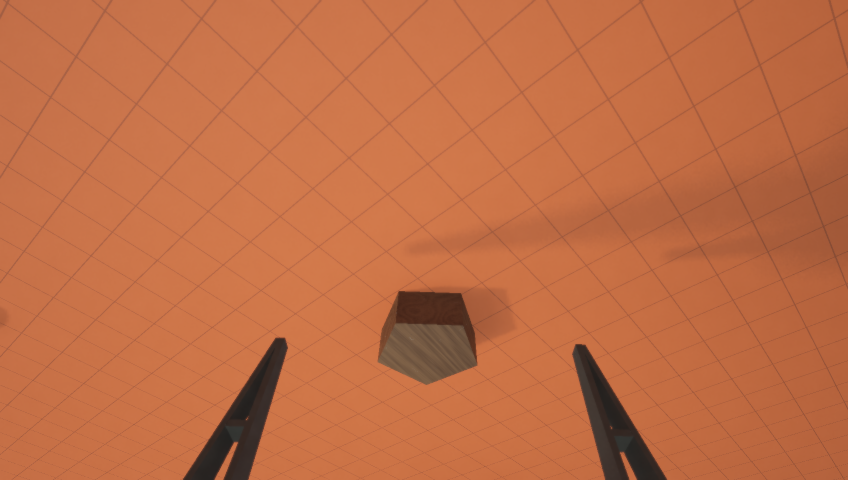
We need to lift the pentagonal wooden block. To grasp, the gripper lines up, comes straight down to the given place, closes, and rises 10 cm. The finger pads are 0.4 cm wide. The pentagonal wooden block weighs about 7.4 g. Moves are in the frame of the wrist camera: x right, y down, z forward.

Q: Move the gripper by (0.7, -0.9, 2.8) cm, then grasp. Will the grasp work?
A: No

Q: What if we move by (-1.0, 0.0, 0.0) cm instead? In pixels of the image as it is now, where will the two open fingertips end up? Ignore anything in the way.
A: (249, 342) and (536, 349)

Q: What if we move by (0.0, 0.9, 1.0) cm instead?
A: (297, 365) and (561, 371)

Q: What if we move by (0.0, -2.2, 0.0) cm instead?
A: (286, 264) and (573, 270)

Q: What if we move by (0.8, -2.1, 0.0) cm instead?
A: (316, 266) and (604, 272)

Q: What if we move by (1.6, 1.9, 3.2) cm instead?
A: (360, 375) and (588, 380)

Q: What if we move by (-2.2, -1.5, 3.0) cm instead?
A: (250, 279) and (479, 283)
